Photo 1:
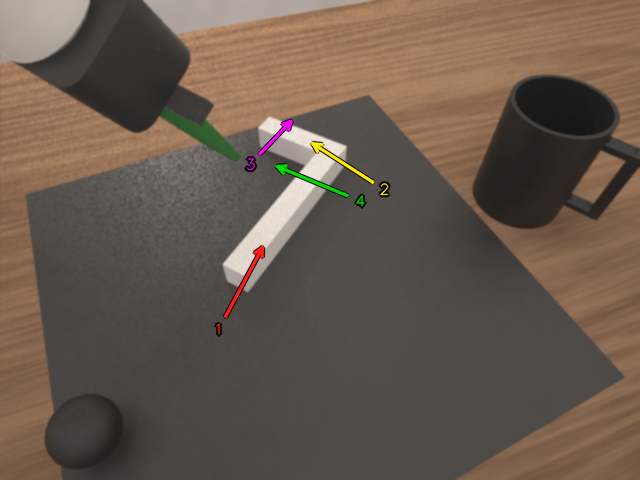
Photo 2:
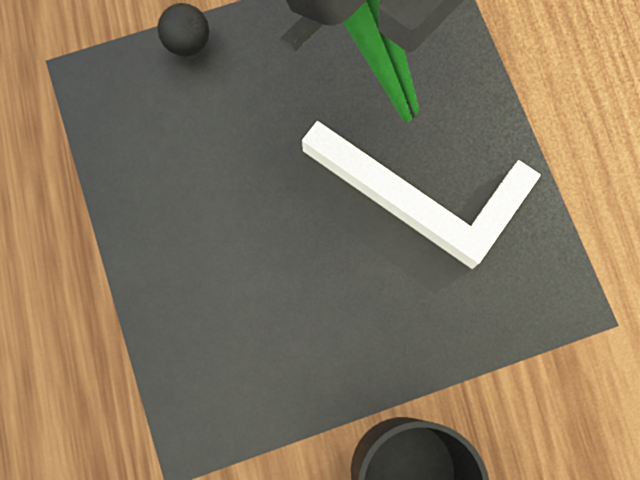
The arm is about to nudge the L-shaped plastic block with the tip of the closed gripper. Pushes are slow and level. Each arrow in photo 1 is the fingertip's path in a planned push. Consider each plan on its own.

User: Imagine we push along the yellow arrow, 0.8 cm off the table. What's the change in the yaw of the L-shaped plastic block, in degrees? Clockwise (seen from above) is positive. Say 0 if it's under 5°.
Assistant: -25

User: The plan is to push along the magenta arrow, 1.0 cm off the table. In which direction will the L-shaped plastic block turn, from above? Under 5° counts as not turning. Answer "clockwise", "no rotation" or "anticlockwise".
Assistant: clockwise
